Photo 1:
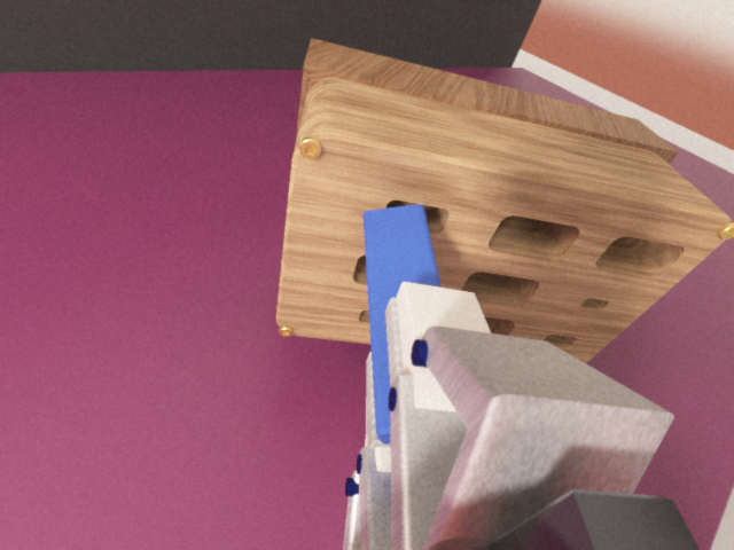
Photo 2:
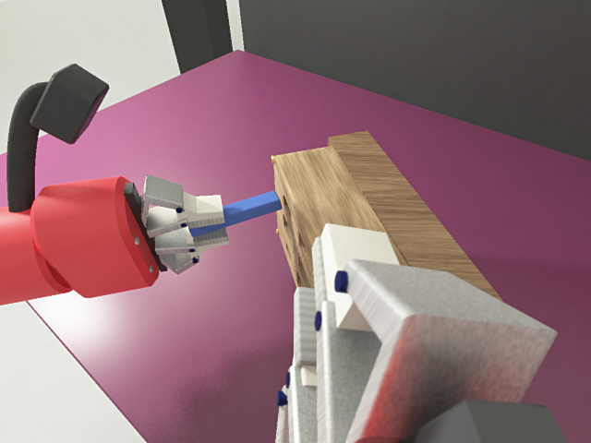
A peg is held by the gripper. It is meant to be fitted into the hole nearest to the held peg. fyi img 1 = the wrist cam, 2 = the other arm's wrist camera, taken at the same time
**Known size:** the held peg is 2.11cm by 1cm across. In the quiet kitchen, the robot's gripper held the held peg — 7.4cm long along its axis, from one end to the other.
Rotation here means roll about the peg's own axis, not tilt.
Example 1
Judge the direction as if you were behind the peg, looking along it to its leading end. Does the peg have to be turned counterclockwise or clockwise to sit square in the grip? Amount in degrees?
20.2° clockwise
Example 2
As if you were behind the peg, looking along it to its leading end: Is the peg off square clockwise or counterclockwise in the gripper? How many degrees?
20.2° counterclockwise
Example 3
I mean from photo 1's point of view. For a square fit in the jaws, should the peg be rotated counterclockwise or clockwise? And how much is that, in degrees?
20.2° clockwise
